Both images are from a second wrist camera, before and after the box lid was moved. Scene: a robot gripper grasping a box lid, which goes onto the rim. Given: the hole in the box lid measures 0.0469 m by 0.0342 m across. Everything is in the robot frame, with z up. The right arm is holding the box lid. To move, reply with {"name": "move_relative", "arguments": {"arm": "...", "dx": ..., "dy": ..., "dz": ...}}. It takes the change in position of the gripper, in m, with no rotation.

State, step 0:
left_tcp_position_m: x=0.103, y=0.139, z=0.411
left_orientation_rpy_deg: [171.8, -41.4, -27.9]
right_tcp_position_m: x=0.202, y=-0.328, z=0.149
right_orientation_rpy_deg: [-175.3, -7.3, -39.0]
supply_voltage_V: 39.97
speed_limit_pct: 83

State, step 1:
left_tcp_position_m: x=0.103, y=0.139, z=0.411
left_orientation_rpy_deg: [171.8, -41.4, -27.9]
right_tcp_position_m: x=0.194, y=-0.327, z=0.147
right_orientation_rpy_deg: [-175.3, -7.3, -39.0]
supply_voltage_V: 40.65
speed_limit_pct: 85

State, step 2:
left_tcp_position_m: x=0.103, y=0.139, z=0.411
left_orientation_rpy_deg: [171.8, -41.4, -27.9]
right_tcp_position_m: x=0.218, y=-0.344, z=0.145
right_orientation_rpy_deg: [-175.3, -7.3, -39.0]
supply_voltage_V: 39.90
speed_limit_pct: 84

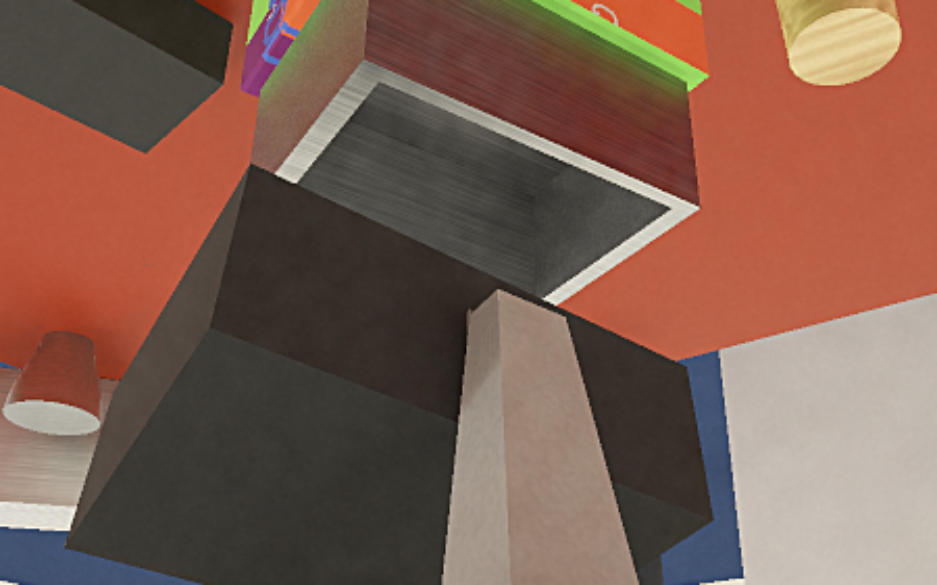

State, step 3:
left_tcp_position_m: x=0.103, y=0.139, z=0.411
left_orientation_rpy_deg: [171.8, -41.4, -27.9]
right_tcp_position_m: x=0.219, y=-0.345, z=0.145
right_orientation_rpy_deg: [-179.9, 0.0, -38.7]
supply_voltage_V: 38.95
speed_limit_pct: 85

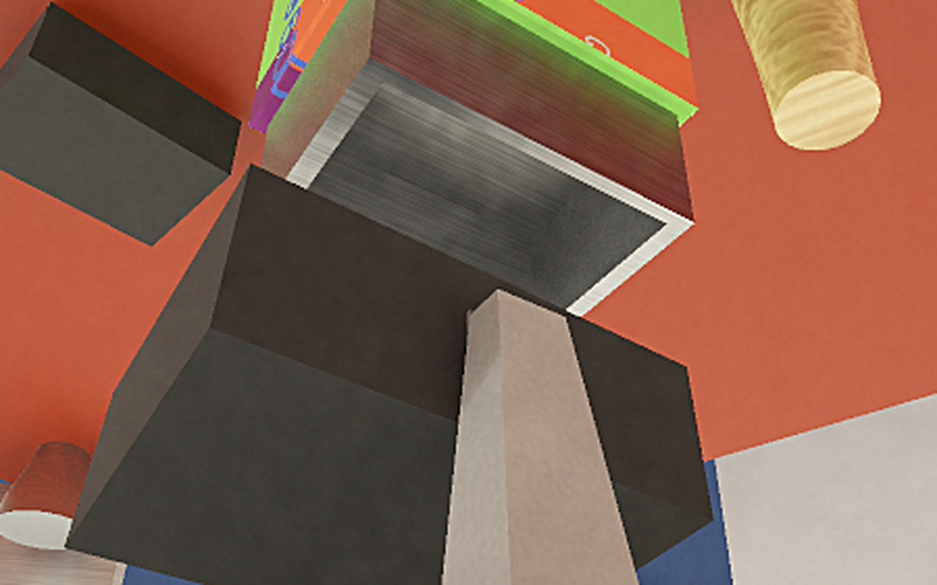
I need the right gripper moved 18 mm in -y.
{"name": "move_relative", "arguments": {"arm": "right", "dx": 0.000, "dy": -0.018, "dz": 0.000}}
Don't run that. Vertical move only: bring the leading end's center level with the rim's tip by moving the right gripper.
{"name": "move_relative", "arguments": {"arm": "right", "dx": 0.000, "dy": 0.000, "dz": -0.023}}
